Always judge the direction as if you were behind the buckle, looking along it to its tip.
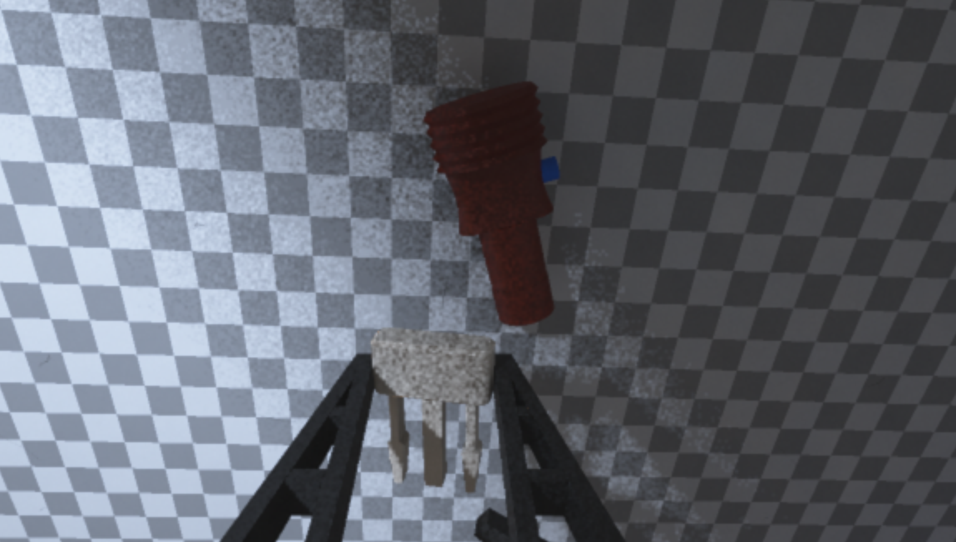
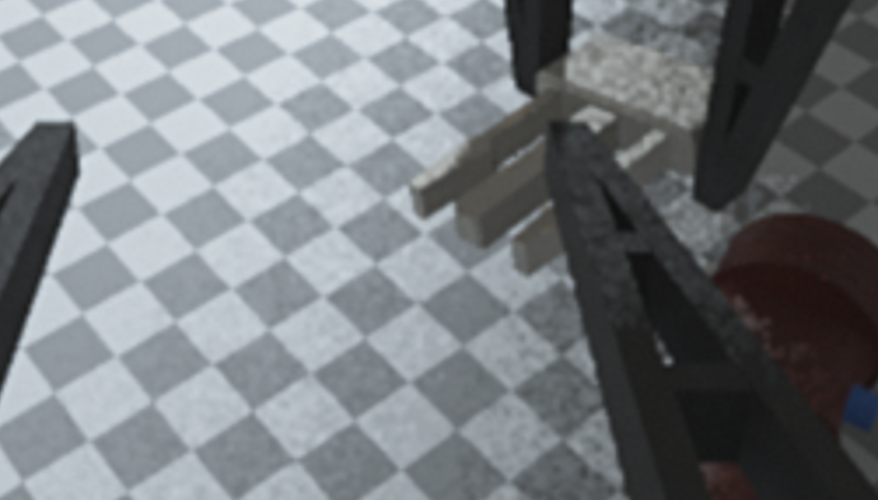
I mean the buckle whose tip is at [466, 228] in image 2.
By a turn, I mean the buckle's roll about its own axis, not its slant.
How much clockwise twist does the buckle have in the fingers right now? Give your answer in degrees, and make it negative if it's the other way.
11

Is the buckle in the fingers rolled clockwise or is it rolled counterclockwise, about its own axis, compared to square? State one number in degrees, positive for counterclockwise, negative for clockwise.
-11
